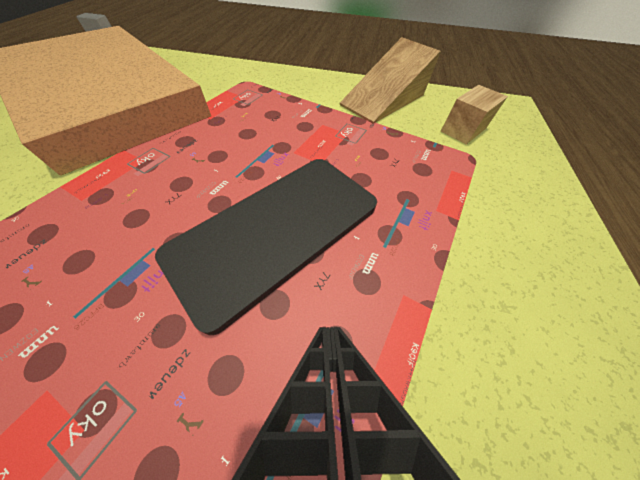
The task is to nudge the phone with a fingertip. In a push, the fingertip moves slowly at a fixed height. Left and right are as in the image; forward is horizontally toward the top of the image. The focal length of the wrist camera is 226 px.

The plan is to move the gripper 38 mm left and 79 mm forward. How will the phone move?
It slides along with almost no turn.

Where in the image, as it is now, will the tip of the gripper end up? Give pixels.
(279, 225)

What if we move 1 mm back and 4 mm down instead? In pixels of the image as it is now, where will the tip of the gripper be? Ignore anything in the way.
(328, 336)
